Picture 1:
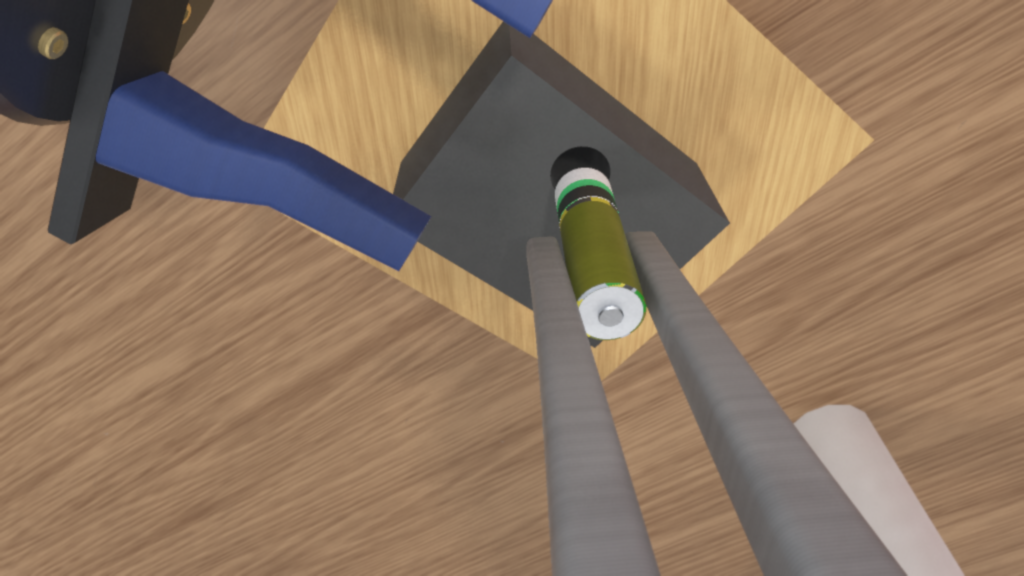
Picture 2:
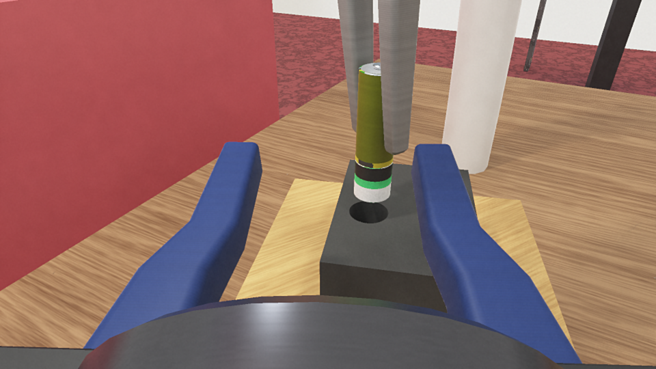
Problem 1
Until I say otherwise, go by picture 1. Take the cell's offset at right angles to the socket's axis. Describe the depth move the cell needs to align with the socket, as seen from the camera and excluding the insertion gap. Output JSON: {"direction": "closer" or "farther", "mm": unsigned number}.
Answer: {"direction": "closer", "mm": 0.7}
